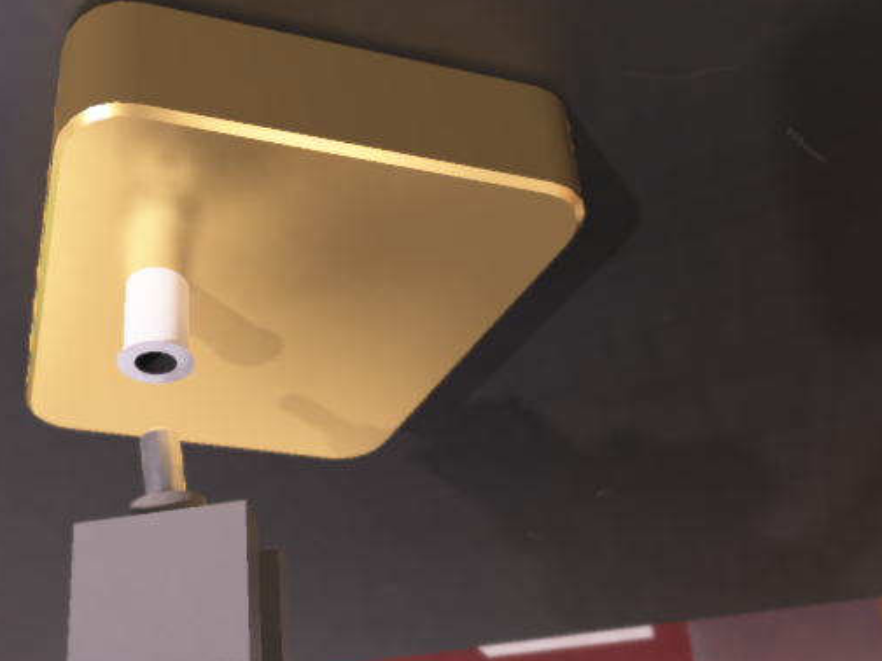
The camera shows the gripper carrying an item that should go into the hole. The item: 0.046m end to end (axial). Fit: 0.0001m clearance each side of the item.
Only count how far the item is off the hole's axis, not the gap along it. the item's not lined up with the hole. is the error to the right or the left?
to the right
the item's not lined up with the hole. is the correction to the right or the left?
to the left
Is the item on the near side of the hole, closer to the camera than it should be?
No
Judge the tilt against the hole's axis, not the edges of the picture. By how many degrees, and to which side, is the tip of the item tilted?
7° to the left
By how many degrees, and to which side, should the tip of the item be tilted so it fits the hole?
7° to the right
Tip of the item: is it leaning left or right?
Left.
